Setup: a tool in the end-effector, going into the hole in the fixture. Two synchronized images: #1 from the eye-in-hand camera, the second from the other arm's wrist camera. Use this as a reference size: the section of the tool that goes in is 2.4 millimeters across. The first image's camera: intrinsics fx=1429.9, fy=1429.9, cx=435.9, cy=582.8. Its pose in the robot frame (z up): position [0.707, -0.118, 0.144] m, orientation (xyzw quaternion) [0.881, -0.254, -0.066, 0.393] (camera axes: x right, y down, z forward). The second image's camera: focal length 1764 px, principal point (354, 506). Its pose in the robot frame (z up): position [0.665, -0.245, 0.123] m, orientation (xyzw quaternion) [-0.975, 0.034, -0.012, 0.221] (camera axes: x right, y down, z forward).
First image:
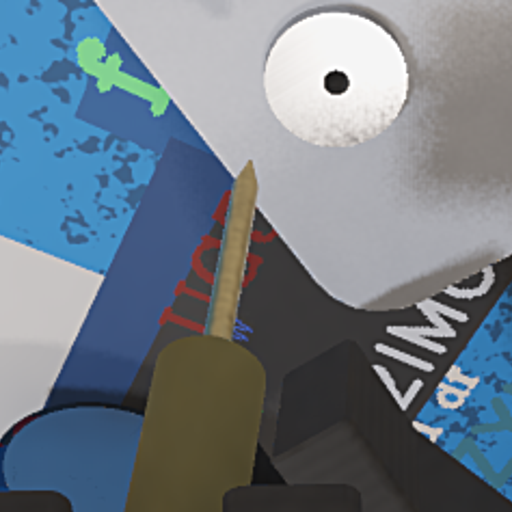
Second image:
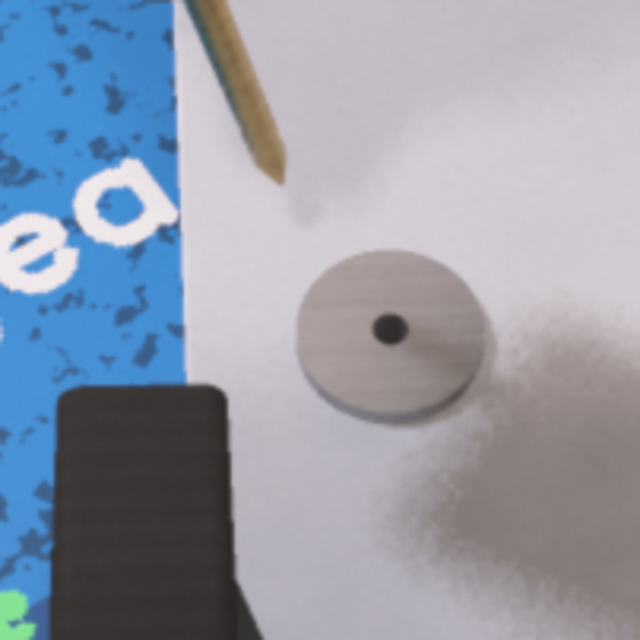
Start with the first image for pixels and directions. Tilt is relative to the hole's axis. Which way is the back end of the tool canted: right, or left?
It's canted left.
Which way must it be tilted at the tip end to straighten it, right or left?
left
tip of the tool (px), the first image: (250, 160)
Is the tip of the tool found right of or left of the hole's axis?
left
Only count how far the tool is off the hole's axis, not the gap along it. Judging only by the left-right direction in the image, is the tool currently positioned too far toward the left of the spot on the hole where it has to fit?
Yes
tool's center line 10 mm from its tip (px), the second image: (246, 101)
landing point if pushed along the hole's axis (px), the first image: (251, 90)
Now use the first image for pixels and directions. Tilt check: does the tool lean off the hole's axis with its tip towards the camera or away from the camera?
towards
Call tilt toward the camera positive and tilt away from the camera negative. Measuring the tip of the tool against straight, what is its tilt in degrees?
+9°
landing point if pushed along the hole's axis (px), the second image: (286, 290)
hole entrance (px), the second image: (390, 329)
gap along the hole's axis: 13.2 mm
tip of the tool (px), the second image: (281, 184)
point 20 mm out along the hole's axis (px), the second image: (398, 163)
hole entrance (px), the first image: (336, 82)
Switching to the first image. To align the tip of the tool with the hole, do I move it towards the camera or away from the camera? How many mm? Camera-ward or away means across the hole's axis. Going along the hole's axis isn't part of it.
0.8 mm towards
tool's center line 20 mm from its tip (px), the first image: (221, 318)
